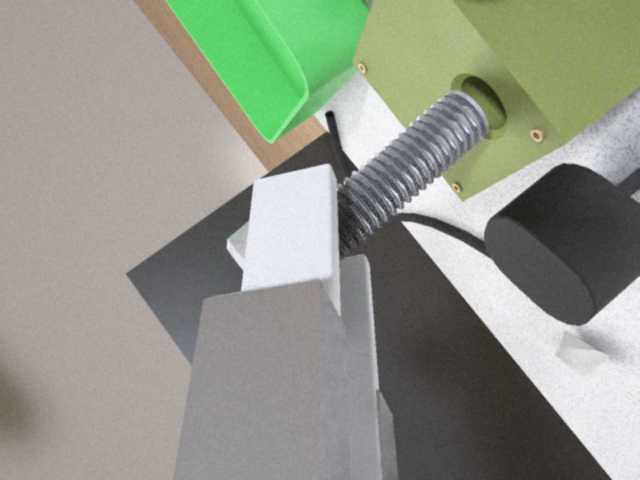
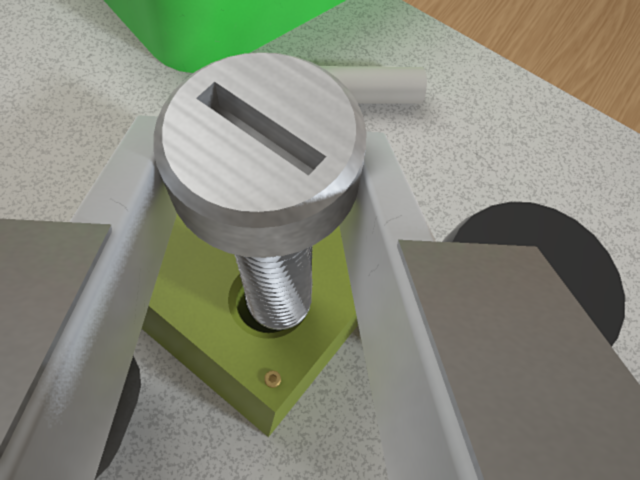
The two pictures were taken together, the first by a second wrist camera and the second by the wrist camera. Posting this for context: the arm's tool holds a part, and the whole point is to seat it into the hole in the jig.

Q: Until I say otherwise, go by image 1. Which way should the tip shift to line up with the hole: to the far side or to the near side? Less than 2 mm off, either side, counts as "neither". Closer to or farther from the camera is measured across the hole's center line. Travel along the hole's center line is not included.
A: Far side
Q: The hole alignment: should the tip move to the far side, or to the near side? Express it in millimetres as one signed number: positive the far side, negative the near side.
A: 3.2
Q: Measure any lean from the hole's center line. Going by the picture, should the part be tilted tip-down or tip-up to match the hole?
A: tip-down
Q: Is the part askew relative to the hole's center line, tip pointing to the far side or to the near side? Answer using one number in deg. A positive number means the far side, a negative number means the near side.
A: -4
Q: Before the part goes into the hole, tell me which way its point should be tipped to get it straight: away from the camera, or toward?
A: Away
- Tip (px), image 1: x=468, y=113
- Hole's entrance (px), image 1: x=477, y=107
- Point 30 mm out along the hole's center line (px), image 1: x=393, y=170
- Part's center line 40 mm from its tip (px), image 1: x=354, y=210
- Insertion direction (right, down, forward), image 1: [0.79, -0.59, 0.17]
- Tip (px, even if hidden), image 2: x=279, y=299
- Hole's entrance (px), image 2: x=268, y=299
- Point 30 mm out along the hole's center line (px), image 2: x=274, y=250
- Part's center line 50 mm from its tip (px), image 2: x=268, y=199
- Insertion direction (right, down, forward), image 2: [-0.12, 0.43, 0.89]
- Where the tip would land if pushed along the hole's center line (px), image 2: x=278, y=306
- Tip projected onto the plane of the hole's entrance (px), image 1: x=482, y=102
